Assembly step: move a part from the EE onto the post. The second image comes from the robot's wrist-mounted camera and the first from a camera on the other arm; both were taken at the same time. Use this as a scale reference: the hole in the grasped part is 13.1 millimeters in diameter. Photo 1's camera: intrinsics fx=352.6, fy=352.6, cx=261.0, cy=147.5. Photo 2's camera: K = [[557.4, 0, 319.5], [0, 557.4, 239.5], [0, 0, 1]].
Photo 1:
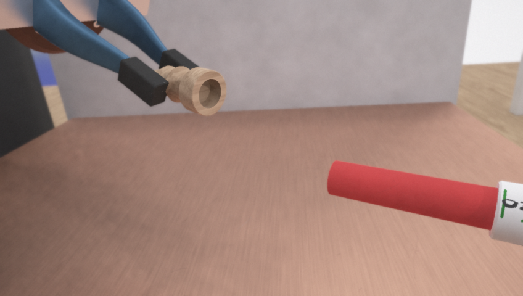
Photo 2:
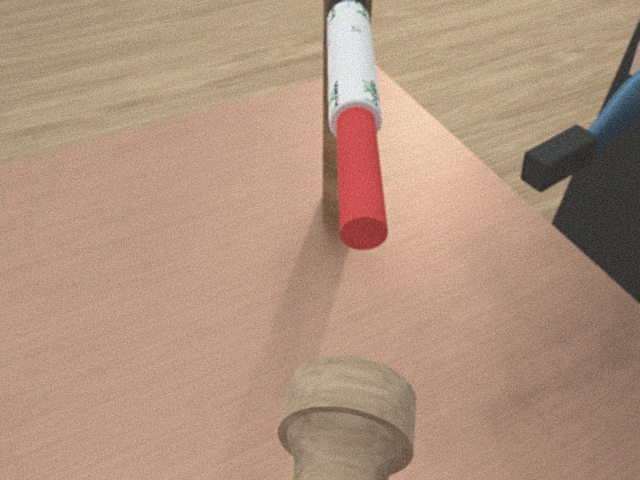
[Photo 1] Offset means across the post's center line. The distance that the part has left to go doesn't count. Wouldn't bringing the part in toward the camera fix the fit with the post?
No
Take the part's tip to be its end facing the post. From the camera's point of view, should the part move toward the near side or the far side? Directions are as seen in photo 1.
Toward the far side.
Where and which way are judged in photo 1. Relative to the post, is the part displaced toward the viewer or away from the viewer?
Toward the viewer
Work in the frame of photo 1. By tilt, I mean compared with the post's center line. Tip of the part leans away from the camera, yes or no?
No
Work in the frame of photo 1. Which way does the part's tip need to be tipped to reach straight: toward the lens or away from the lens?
Away from the lens, by 7°.
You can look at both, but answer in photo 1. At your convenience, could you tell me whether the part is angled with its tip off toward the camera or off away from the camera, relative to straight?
Toward
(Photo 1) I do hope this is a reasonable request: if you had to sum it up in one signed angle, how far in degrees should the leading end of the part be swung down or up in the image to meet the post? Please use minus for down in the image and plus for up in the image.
+9°
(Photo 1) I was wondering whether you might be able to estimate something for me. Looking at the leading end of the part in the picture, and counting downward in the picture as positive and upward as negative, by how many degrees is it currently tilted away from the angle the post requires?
+9°
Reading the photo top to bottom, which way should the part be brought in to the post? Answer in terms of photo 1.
Toward the bottom
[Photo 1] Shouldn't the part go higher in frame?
No
